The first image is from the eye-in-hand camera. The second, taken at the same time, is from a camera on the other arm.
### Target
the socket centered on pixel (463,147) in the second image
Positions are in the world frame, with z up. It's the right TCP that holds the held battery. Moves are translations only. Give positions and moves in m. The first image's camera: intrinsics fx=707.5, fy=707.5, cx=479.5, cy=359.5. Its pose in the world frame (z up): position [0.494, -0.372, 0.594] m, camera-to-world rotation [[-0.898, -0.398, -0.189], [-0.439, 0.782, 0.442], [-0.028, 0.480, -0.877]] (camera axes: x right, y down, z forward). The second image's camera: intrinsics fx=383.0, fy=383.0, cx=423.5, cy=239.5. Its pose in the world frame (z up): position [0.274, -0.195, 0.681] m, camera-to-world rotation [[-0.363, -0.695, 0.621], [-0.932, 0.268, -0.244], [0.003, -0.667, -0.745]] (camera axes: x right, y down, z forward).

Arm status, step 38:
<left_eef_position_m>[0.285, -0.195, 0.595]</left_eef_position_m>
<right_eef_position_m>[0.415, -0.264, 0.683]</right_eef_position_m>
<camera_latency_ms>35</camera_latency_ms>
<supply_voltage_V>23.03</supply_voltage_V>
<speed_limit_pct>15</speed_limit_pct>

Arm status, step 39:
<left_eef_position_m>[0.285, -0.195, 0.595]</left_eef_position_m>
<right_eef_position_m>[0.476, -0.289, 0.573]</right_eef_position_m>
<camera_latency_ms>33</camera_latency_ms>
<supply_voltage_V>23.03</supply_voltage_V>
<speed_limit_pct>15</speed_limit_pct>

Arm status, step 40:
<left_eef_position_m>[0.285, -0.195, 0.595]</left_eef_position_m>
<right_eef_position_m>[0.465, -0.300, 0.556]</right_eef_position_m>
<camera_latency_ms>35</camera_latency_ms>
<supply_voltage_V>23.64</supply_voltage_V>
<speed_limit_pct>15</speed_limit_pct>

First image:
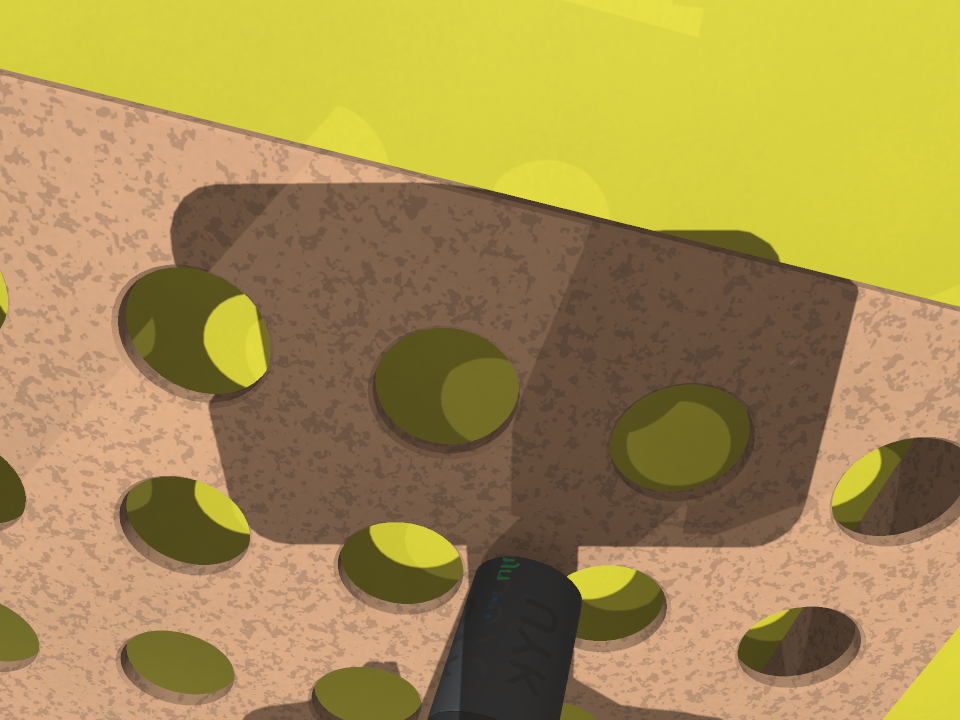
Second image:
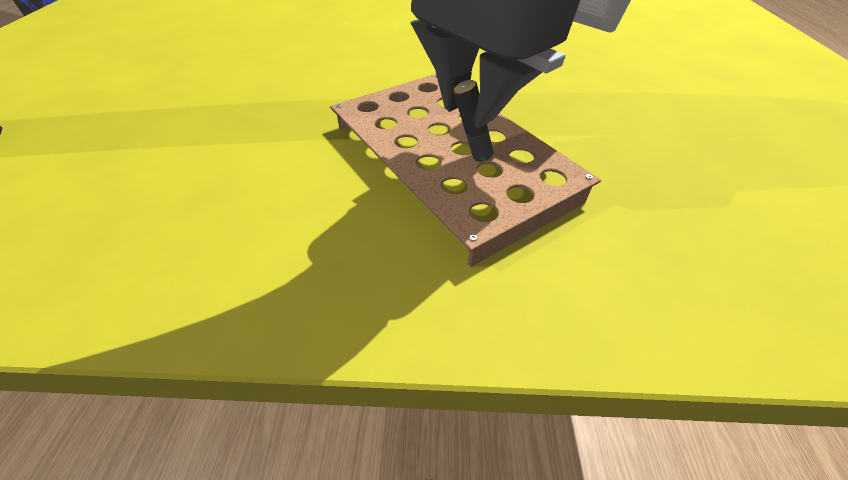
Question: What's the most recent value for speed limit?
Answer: 15%
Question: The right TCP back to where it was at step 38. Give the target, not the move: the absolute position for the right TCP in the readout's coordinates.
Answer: [0.415, -0.264, 0.683]
